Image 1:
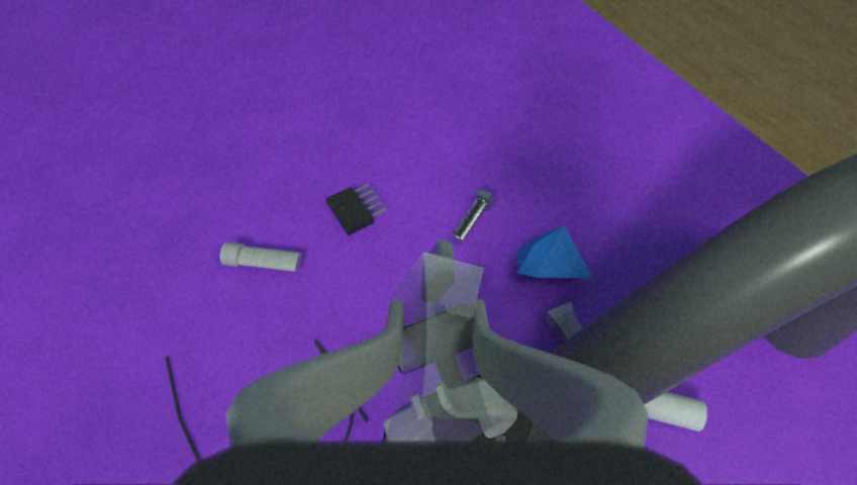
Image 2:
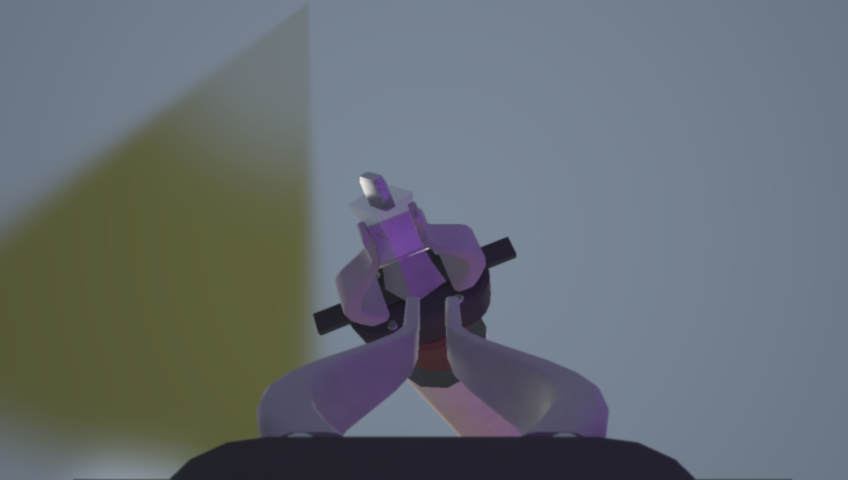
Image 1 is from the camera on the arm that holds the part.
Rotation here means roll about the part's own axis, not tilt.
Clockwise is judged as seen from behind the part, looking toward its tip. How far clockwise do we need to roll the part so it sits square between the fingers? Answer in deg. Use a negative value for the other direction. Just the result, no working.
-24.8
